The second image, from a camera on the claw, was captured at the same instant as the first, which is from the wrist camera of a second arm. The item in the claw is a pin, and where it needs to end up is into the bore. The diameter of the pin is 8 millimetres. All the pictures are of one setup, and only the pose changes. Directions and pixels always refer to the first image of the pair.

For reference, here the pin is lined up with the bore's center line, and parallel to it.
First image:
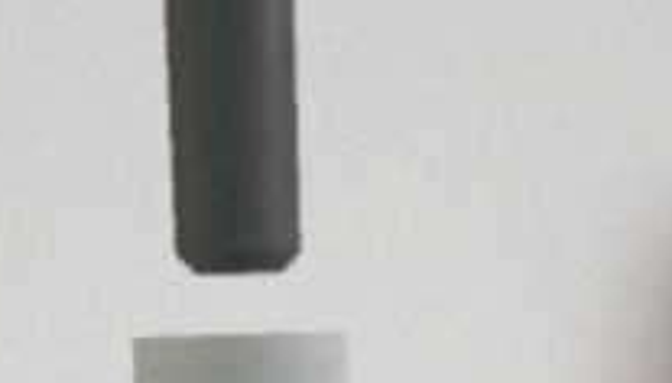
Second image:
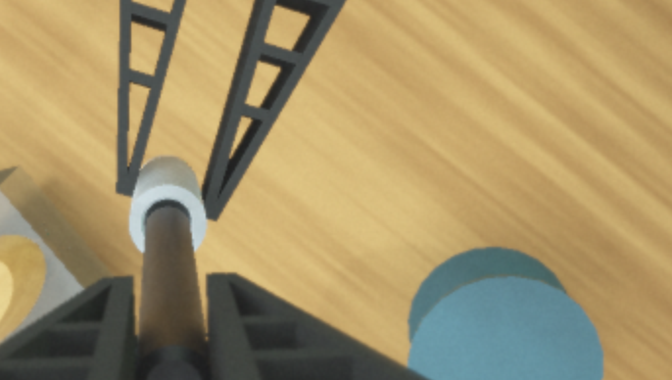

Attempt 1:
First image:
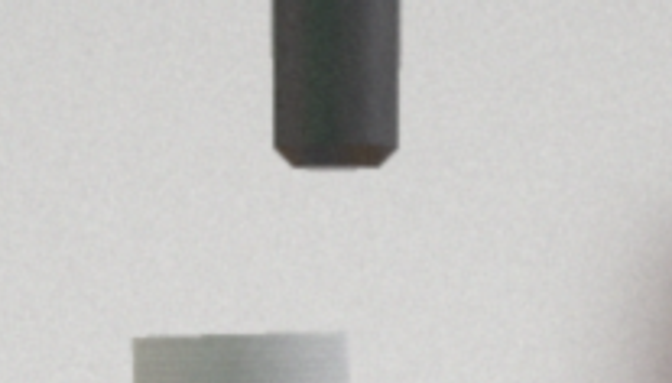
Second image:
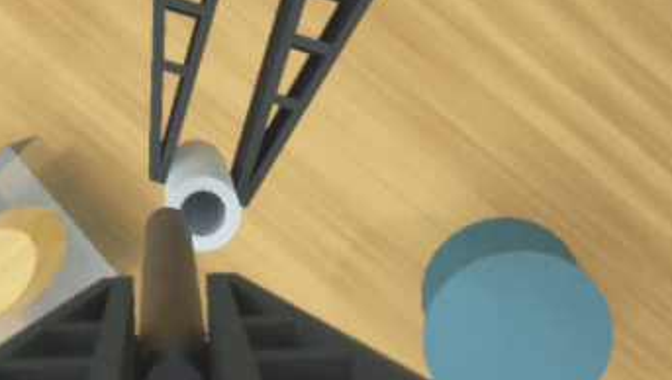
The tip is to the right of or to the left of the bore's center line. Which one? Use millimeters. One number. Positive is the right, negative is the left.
6.4
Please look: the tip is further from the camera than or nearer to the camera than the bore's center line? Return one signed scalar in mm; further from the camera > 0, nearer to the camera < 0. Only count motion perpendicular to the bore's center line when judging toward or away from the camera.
2.0
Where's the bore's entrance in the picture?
[241, 334]
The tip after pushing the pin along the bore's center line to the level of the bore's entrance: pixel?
[339, 332]
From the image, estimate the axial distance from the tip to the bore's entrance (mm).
10.2 mm
